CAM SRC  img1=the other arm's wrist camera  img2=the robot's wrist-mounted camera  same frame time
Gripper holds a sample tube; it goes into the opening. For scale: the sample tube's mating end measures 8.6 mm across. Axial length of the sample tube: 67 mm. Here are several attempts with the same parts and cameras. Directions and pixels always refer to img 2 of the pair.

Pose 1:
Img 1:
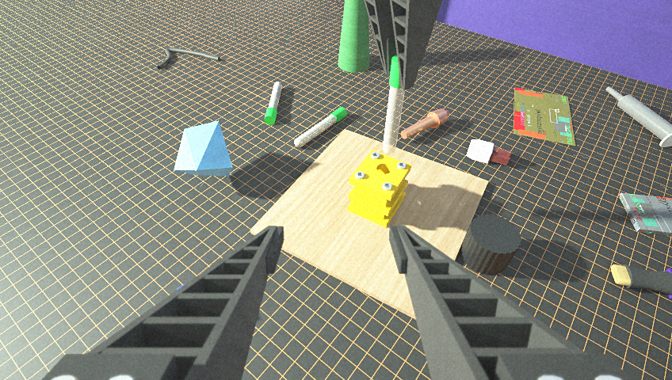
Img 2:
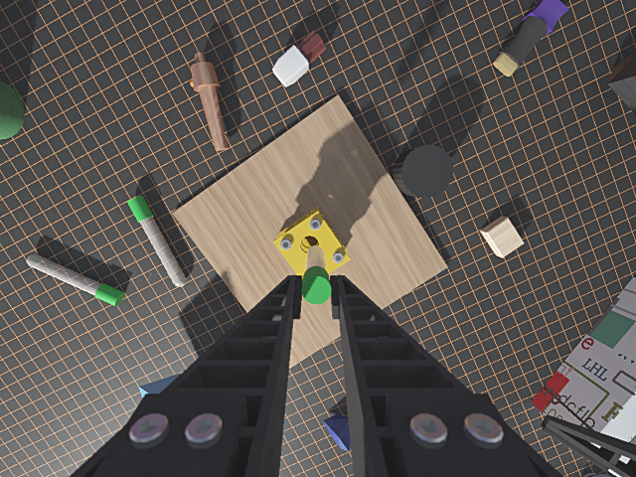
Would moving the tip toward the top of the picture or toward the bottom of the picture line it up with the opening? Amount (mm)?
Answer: Up, 1 mm
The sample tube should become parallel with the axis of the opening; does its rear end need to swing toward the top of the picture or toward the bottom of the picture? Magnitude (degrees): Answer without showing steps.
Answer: 0°
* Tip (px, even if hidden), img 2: x=315, y=252
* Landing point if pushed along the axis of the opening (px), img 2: x=315, y=246
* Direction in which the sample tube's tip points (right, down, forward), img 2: [-0.01, -0.17, 0.99]

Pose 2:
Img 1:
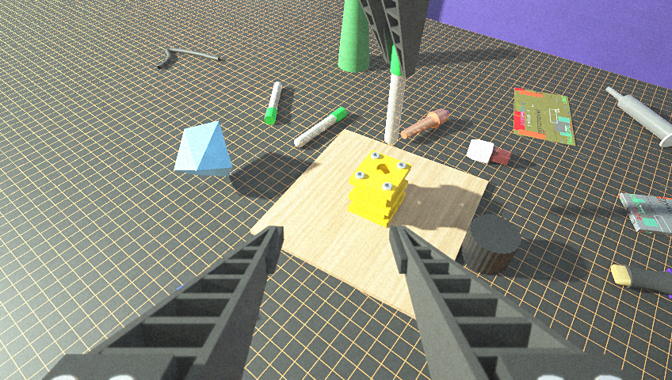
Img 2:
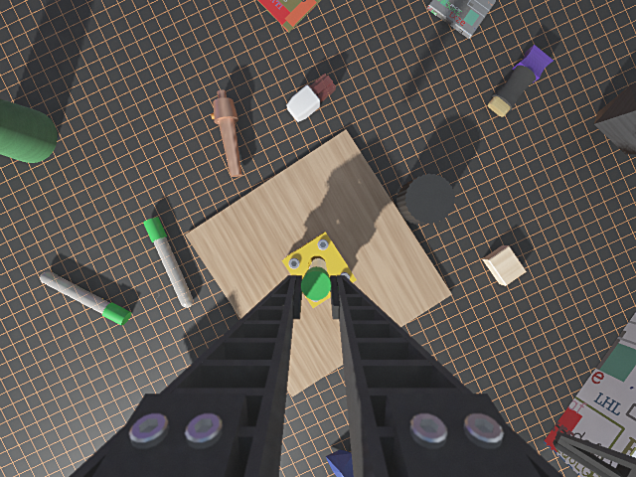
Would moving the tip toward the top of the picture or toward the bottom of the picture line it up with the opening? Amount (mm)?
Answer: Down, 2 mm
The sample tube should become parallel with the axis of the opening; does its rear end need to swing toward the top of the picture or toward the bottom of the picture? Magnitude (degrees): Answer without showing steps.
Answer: 0°
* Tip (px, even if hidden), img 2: x=318, y=265
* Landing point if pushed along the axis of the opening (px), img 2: x=318, y=261
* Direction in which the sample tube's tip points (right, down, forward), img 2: [0.02, -0.03, 1.00]
